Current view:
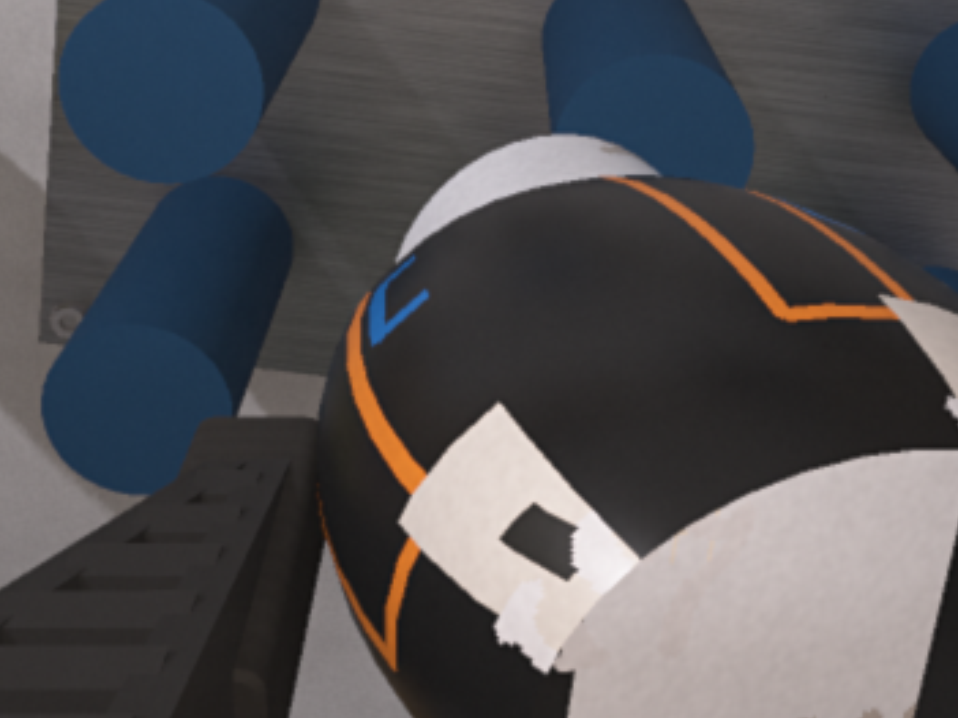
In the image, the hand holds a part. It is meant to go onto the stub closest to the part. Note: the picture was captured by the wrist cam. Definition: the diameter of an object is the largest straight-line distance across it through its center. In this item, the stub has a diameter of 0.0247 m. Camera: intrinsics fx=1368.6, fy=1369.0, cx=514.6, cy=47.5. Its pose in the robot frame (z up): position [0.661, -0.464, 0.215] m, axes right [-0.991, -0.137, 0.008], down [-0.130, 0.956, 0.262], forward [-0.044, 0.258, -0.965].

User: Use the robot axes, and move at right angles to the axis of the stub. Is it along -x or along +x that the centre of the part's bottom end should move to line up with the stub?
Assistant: -x
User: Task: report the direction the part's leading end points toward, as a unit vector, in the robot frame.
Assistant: [0.31, 0.03, -0.95]
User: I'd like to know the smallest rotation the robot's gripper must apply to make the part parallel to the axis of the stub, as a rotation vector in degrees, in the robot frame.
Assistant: [-2, 18, 0]
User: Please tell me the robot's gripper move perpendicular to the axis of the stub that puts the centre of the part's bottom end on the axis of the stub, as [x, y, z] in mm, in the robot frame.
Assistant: [-13.8, -4.6, 0.0]
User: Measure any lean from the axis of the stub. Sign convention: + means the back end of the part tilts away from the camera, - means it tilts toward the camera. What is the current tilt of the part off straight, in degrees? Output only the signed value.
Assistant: +5
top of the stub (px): (653, 151)
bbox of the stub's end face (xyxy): [553, 54, 754, 244]
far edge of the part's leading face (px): (568, 420)
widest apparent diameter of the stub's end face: 201 px
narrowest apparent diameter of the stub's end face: 188 px
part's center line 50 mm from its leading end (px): (800, 601)
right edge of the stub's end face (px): (753, 132)
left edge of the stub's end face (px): (555, 169)
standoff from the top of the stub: 32.6 mm
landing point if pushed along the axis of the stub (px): (536, 171)
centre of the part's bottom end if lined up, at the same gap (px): (688, 260)
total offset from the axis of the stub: 14.6 mm
